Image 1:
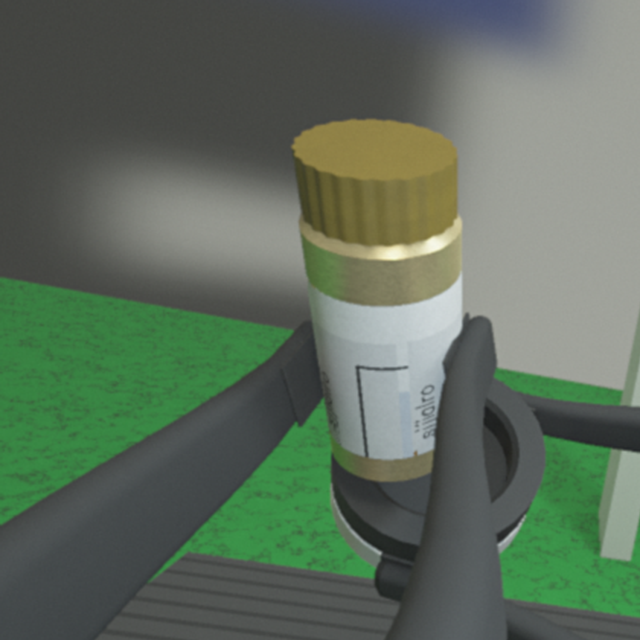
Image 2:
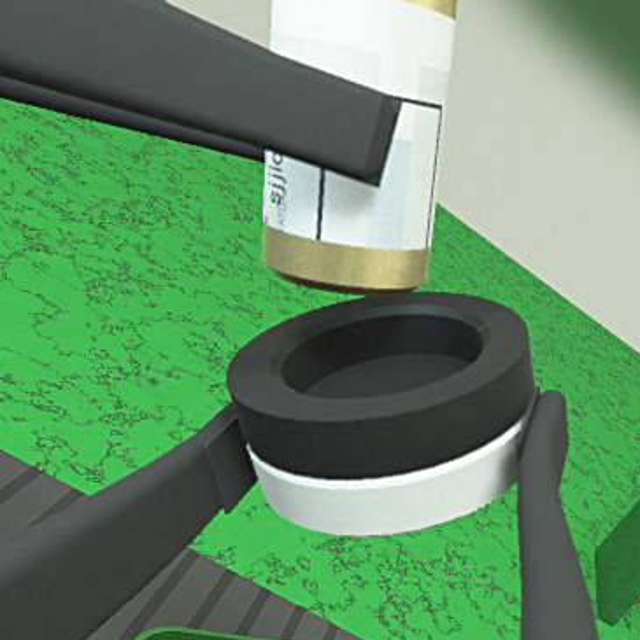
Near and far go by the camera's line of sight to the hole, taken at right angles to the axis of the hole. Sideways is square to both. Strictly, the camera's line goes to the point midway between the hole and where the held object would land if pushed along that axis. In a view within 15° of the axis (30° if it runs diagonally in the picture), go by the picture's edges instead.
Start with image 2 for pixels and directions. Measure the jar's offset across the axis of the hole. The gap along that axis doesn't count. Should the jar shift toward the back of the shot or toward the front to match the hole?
Toward the front
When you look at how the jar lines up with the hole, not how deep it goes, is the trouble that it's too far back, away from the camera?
Yes
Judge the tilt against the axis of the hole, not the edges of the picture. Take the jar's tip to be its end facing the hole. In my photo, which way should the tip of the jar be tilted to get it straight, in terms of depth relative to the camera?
Away from the camera
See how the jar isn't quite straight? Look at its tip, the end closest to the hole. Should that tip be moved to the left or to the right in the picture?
Right
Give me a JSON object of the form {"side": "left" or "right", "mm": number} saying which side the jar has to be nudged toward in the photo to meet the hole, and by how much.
{"side": "right", "mm": 3.7}
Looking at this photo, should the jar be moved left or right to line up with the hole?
It should be moved right.
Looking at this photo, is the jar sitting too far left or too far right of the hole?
It's sitting too far left.
